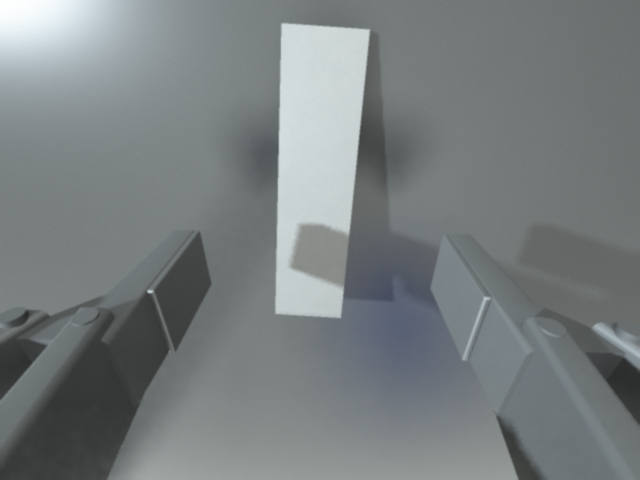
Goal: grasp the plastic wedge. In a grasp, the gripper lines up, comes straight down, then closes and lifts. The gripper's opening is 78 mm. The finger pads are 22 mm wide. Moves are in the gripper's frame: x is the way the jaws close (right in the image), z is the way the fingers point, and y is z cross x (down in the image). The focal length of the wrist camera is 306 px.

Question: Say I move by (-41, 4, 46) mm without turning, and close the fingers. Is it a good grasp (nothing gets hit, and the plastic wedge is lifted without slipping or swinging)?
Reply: No
